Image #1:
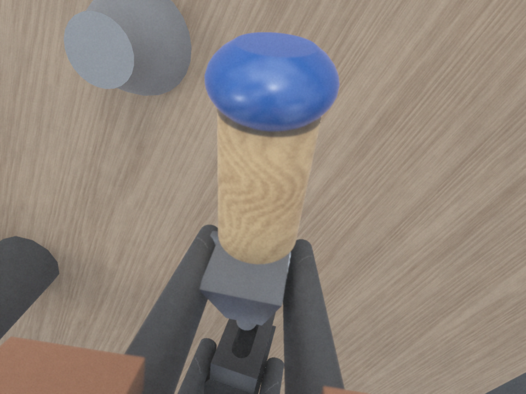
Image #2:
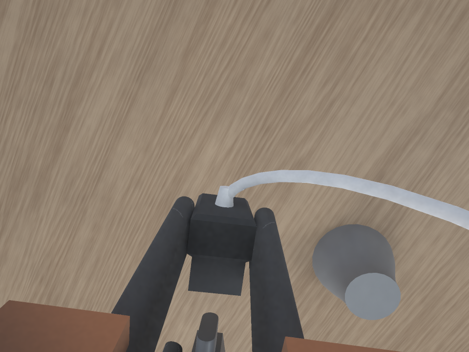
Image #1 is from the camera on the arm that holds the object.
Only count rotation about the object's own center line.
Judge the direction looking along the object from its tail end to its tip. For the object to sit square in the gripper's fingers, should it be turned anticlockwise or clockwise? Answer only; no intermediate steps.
anticlockwise

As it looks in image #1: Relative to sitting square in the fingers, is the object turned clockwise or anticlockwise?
clockwise

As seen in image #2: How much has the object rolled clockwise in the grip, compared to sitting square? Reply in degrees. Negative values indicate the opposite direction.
-5

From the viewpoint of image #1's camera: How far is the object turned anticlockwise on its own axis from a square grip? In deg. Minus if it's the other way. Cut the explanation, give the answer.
-5
